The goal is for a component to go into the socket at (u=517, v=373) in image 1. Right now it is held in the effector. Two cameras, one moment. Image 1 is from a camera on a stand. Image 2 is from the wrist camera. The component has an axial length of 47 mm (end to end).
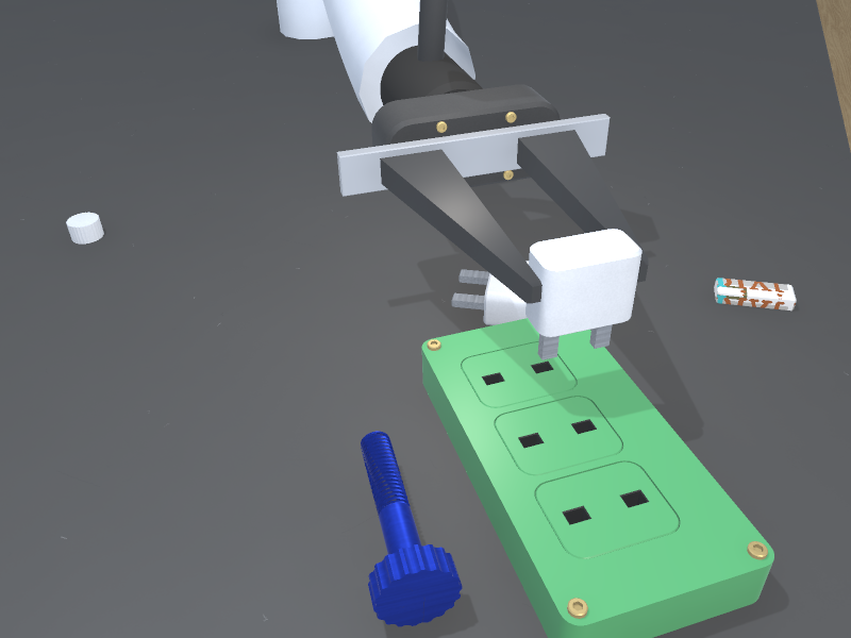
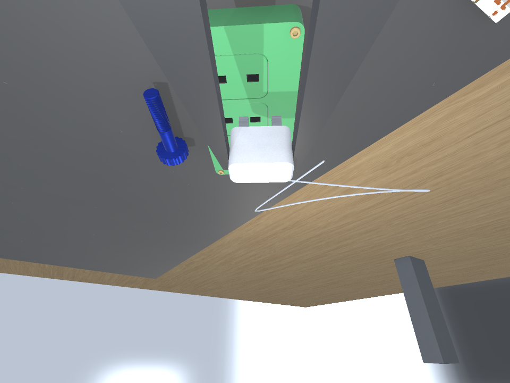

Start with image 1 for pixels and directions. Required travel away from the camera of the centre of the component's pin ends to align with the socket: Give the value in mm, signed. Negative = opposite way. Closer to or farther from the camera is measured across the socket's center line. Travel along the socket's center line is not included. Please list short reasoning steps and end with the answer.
Image 1: tip at [573, 350], socket at [517, 373]
Image 2: tip at [260, 117], socket at [236, 78]
Let g be the gap along the axis, d the offset away from image 1's camera, and s the offset to the right in image 1
s ≈ 21.1 mm
In image 1 it looks 10.2 mm out along the axis: 0.76 g + 0.65 d - 0.03 s = 10.2
In image 2 it looks 23.1 mm out along the axis: 0.58 g - 0.77 d + 0.27 s = 23.1
Solving: g = 20.4 mm, d = -7.2 mm
Answer: 7.2
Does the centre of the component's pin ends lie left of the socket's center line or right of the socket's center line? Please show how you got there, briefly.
Tip at [573, 350], socket at [517, 373]
Gap along the axis ≈ 20.3 mm
Pushed straight in, it lands at [568, 389]
Its miss has a component of 52.2 px right
Scale that way ≈ 2.47 px/mm
Offset = 52.2 / 2.47 = 21.1 mm
Answer: right
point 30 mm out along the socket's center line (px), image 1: [521, 314]
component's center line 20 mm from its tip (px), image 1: [578, 308]
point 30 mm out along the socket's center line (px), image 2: [234, 109]
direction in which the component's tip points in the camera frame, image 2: [0.01, -0.85, 0.53]
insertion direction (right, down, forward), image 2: [0.01, -0.85, 0.53]
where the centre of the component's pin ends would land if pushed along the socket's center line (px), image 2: [259, 98]
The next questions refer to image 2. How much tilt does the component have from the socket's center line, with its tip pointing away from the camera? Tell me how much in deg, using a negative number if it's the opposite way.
0
